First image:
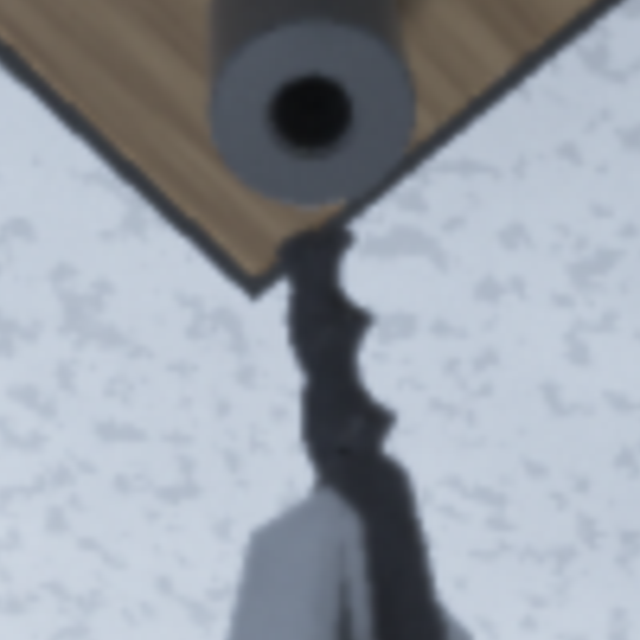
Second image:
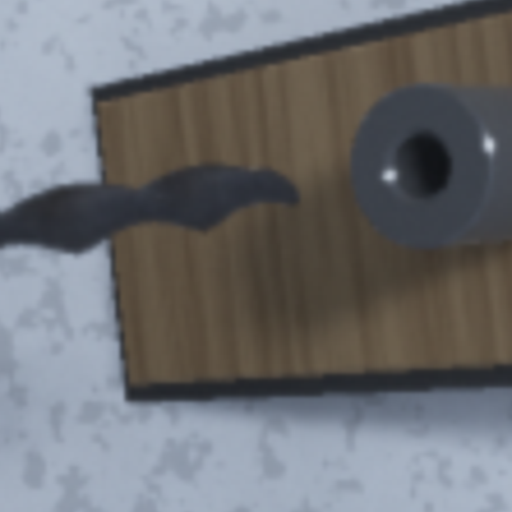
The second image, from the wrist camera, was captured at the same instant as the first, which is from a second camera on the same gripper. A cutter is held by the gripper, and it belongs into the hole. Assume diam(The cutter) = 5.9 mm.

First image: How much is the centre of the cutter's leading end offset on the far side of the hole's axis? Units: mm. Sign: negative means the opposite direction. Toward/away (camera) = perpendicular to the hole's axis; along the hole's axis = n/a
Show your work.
The first image: leading end at (316, 244), hole at (312, 115)
The second image: leading end at (276, 186), hole at (417, 166)
Let g be the gap along the axis, d the offset away from the first image's camera, and s the offset to the right in the first image
s ≈ -0.7 mm
In the first image it looks 9.1 mm out along the axis: 0.42 g + 0.91 d = 9.1
In the second image it looks 12.5 mm out along the axis: 0.52 g - 0.44 d + 0.73 s = 12.5
Solving: g = 24.1 mm, d = -1.1 mm
Final answer: -1.1
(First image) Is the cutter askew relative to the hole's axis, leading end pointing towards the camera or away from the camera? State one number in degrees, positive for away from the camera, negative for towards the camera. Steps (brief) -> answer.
If it were straight, the cutter would be seen about 28° from end-on
It's seen about 22° from end-on
Its back end leans 28 - 22 = 6° towards the camera, so its leading end points away from the camera
Final answer: 6
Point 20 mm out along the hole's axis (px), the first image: (325, 230)
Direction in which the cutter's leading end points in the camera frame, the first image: [-0.02, -0.45, 0.89]
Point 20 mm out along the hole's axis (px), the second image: (301, 171)
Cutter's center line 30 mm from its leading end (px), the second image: (27, 227)
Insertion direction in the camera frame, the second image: [0.71, -0.04, 0.71]
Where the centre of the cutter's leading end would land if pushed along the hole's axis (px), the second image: (418, 179)
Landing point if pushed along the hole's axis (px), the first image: (302, 104)
